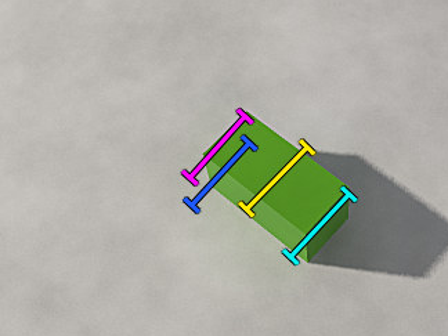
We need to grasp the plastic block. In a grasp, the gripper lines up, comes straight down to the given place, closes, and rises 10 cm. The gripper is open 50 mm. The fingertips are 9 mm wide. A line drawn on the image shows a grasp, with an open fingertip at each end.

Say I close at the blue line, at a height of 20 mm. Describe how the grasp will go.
A finger hits the plastic block on the way in.
